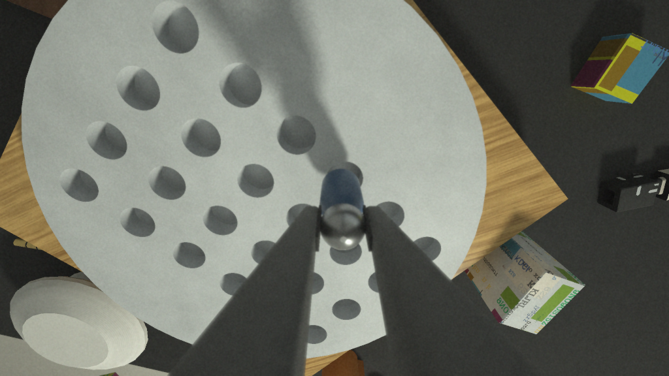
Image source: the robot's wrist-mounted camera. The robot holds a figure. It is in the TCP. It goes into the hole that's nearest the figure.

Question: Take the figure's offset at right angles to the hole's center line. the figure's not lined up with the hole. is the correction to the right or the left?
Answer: to the right
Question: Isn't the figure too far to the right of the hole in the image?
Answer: No
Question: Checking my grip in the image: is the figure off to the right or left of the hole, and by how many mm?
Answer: Left, 2 mm
